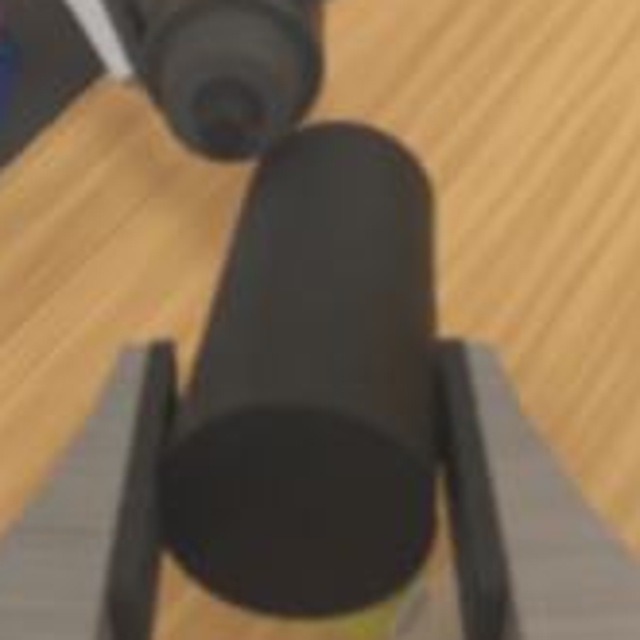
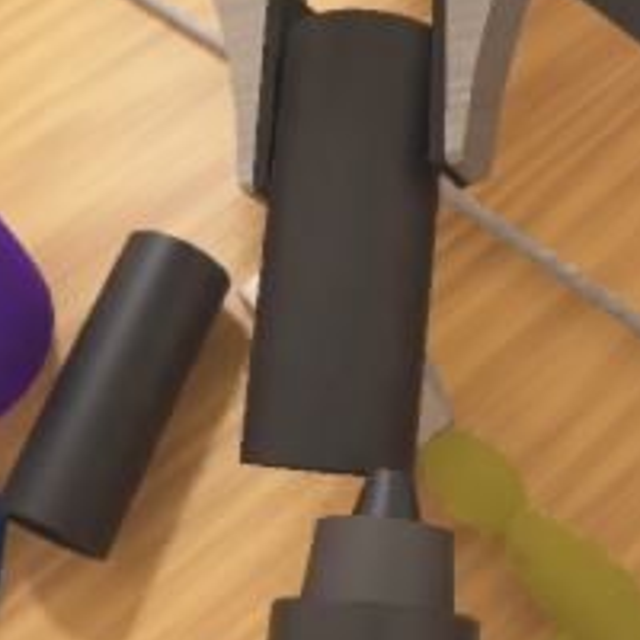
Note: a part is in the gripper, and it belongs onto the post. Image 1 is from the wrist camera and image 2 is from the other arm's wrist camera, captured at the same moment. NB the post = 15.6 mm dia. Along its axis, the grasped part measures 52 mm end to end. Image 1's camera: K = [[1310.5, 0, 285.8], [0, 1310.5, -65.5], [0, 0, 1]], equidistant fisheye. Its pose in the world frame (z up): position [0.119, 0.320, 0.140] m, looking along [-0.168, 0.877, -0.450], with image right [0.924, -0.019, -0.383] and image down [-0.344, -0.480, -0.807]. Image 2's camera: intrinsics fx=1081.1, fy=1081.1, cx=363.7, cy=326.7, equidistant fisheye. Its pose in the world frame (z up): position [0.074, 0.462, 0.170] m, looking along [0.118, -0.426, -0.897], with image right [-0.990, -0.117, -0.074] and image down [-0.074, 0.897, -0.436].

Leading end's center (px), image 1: (340, 207)
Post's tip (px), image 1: (223, 136)
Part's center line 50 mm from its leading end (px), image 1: (297, 500)
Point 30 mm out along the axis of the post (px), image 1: (200, 319)
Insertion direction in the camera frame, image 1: [0.02, -0.38, 0.92]
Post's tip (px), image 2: (390, 474)
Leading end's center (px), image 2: (326, 472)
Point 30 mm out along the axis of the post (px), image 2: (418, 208)
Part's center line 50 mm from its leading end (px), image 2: (368, 60)
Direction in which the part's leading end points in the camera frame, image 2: [-0.10, 0.98, -0.15]
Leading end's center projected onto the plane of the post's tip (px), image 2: (324, 488)
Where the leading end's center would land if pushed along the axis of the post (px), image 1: (340, 197)

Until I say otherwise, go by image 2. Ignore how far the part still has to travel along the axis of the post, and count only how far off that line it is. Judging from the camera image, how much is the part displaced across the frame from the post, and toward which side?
7.0 mm toward the left

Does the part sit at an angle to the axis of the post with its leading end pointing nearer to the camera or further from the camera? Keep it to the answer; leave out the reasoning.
Further

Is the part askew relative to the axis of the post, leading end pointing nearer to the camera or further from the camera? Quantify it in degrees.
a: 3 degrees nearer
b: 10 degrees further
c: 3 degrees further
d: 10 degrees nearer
b

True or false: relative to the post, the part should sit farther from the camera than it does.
False

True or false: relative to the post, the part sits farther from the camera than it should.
True

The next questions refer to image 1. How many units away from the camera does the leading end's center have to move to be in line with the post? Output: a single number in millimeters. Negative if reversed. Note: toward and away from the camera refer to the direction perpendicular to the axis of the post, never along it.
-7.0

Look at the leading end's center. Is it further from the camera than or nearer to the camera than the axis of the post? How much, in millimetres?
Further, 7.0 mm
